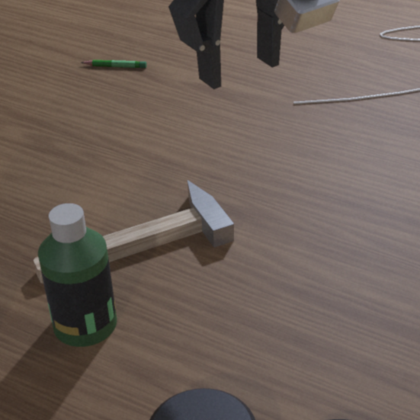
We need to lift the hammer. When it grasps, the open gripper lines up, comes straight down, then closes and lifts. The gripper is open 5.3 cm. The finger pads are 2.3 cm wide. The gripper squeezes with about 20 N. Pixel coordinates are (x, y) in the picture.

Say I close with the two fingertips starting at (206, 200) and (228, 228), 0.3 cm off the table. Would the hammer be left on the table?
Yes.
